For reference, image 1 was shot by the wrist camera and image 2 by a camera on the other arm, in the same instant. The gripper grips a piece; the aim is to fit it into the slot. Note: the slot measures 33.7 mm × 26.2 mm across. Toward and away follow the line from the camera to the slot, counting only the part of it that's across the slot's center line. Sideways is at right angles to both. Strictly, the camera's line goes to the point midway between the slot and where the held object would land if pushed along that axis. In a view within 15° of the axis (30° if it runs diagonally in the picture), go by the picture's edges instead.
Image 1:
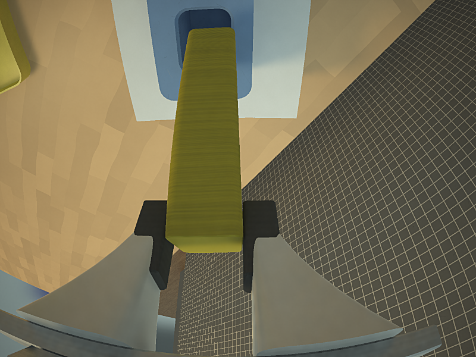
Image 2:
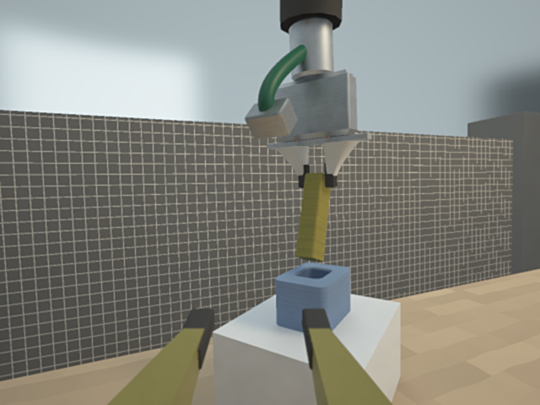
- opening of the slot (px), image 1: (205, 41)
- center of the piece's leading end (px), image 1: (213, 51)
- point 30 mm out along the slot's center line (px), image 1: (197, 60)
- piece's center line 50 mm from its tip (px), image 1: (209, 141)
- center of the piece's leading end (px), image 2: (309, 259)
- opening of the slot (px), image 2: (313, 272)
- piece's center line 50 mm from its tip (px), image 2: (314, 210)
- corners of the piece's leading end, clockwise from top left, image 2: (294, 256), (313, 257), (324, 262), (306, 260)
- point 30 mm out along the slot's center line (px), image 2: (312, 241)
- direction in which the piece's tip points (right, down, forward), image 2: [-0.15, 0.95, -0.26]
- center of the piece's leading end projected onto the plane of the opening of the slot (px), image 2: (309, 271)
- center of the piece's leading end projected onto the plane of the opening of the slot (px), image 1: (215, 45)
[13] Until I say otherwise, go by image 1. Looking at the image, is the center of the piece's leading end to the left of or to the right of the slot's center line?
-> right
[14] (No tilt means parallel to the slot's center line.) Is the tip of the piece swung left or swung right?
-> It's swung left.
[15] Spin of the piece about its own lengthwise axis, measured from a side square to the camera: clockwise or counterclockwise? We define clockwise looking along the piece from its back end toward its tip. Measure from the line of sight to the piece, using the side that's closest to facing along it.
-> counterclockwise
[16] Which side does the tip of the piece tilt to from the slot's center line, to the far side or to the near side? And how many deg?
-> near side, 19 deg
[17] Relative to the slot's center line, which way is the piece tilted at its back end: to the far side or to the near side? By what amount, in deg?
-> far side, 19 deg
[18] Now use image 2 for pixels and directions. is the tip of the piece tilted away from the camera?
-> no
